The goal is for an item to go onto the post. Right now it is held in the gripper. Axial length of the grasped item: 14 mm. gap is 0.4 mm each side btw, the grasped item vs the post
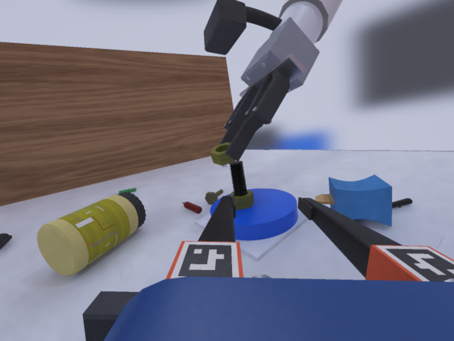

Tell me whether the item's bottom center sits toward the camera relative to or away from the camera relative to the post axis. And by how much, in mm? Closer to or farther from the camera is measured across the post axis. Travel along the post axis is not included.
Unclear from this view: somewhere between 13.0 mm toward and 13.0 mm away. I'd look again from closer, or from another side.
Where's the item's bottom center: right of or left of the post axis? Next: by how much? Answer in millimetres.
Left, 10.4 mm
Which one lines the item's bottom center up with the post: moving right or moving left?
Right
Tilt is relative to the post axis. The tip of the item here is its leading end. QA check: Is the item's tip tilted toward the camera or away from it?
The tip is tilted 17.7° away from the camera.
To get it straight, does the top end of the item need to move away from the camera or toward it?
Away
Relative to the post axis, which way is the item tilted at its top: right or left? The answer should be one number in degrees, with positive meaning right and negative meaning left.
-6.3
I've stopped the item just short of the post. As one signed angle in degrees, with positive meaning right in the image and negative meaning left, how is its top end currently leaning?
-6.3°
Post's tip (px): (235, 162)
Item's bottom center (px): (225, 159)
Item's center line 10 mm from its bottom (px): (223, 151)
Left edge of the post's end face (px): (229, 163)
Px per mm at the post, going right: 0.9
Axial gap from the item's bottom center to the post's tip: 5.3 mm
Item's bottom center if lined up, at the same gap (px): (235, 157)
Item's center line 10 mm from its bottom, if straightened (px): (224, 150)
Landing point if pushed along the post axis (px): (226, 163)
